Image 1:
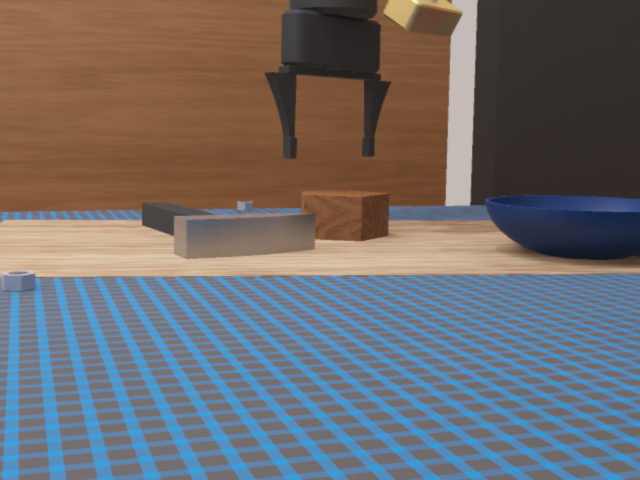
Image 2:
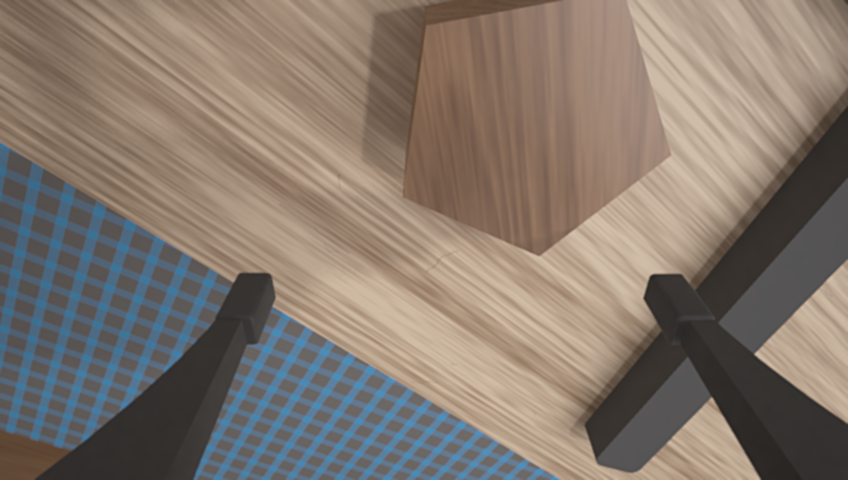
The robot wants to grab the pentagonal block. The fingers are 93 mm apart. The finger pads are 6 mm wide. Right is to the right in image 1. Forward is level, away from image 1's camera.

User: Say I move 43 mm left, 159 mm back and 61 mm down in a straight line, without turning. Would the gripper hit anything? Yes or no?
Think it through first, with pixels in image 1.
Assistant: Path of the gripper's tip: (330, 157) to (268, 252)
Height above the table: 63 mm to 2 mm
After 82 mm, a finger hits the pentagonal block at (348, 194).
Answer: Yes
